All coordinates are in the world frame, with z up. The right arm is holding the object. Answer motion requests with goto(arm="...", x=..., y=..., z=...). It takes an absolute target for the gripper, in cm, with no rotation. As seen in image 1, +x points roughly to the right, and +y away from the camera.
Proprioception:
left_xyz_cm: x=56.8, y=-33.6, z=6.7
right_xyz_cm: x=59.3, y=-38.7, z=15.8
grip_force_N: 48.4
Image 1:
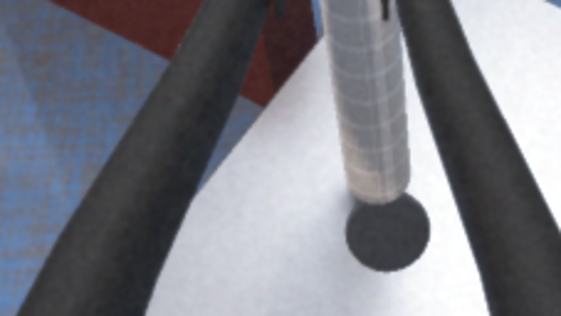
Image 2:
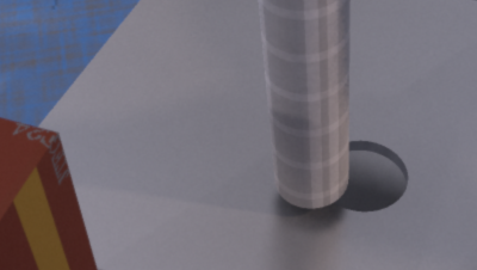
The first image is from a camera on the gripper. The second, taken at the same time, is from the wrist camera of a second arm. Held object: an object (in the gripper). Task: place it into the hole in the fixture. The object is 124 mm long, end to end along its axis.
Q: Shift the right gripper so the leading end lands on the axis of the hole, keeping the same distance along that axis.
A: goto(arm="right", x=59.5, y=-39.5, z=15.8)
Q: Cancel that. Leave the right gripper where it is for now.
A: goto(arm="right", x=59.3, y=-38.7, z=15.8)
